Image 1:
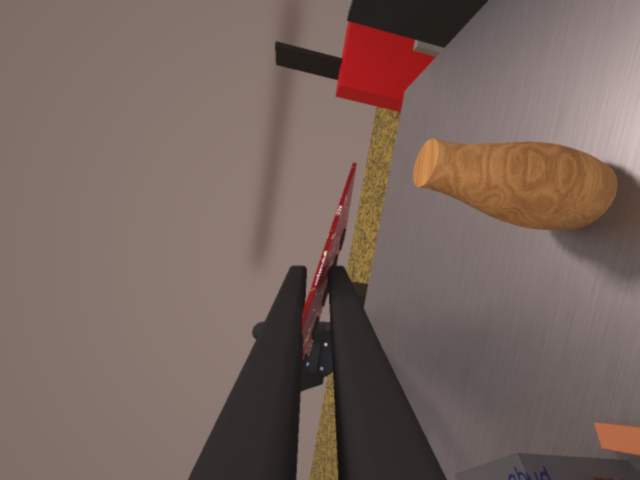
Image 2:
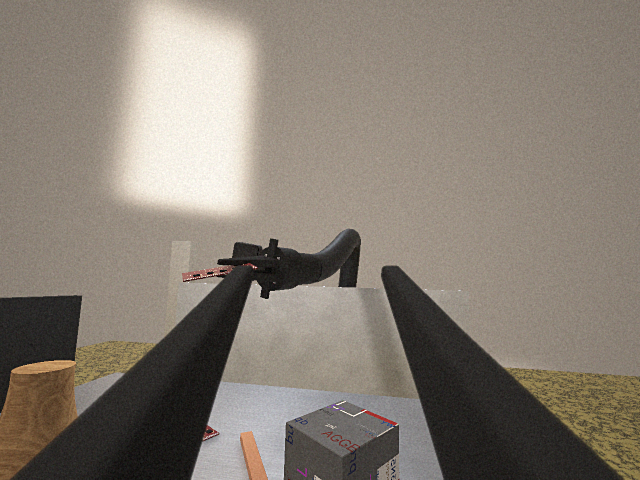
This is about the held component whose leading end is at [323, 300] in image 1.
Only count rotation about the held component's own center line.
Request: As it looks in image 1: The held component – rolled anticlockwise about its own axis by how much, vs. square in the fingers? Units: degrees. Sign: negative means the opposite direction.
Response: -17
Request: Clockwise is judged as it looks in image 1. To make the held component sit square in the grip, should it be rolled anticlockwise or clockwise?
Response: Anticlockwise
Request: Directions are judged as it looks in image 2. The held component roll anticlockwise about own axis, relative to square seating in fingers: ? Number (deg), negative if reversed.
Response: +17
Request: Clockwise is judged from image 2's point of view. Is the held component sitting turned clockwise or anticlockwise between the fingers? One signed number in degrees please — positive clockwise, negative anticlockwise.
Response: -17
